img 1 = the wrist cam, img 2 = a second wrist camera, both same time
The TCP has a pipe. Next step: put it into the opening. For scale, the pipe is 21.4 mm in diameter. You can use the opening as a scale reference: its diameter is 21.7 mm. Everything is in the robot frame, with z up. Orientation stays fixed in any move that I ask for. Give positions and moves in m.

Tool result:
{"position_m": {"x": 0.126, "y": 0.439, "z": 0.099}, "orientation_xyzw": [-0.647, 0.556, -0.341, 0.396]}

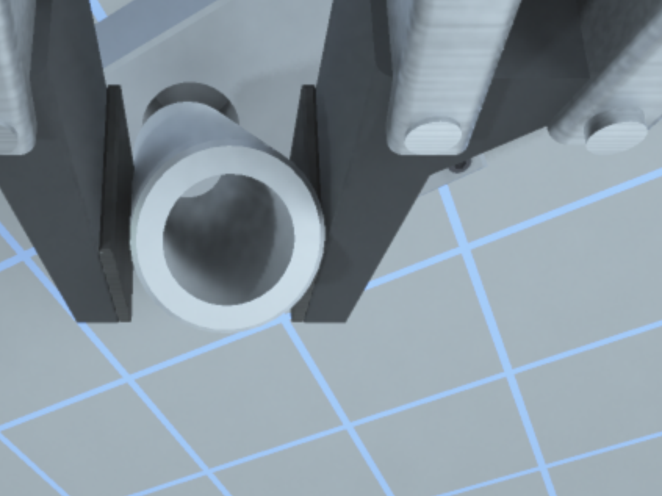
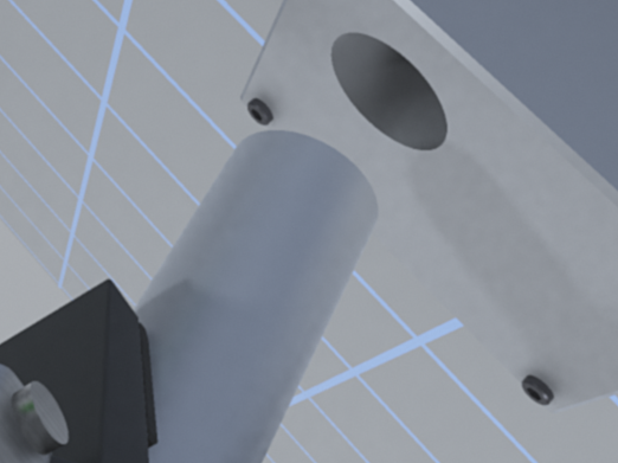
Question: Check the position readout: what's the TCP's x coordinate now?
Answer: 0.126

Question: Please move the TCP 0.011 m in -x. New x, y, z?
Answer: {"x": 0.115, "y": 0.439, "z": 0.099}

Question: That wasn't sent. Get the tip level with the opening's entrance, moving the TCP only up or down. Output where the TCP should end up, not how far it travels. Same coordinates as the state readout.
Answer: {"x": 0.126, "y": 0.439, "z": 0.077}
